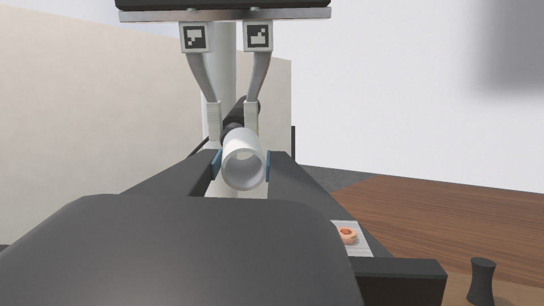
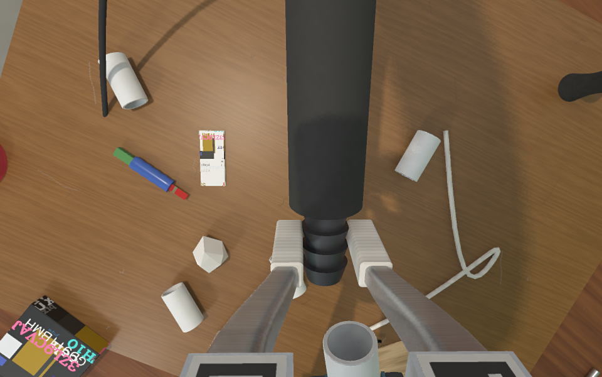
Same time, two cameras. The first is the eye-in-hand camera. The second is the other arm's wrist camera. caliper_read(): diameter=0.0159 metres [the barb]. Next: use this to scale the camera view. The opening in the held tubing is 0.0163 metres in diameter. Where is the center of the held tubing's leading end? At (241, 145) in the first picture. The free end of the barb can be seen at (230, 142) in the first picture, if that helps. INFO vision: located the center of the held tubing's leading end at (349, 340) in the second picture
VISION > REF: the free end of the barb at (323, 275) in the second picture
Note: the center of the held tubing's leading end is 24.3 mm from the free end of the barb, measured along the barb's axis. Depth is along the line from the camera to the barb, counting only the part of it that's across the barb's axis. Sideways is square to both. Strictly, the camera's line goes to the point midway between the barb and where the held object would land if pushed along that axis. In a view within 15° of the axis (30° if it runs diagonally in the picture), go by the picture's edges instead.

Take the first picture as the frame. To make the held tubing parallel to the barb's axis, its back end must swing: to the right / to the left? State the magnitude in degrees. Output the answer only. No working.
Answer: 7.4° left
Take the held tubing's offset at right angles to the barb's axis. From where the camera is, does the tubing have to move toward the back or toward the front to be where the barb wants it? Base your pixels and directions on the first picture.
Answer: back
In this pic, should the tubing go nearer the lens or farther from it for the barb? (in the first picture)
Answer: Farther
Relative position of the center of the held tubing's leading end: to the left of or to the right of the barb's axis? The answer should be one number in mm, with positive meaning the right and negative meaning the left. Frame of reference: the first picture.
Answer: 6.2
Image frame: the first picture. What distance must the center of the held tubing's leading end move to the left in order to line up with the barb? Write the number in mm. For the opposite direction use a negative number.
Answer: 6.2
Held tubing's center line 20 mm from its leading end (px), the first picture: (243, 157)
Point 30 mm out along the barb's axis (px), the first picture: (222, 158)
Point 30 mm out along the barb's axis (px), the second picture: (322, 341)
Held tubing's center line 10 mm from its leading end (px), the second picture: (351, 361)
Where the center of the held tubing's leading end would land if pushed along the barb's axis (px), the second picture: (353, 284)
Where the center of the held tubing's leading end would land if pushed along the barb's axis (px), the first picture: (245, 133)
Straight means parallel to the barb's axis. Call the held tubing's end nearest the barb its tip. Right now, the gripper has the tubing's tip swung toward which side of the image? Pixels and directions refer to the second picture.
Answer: Left
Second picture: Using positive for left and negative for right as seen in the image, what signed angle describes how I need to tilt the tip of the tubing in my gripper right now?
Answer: -7.5°
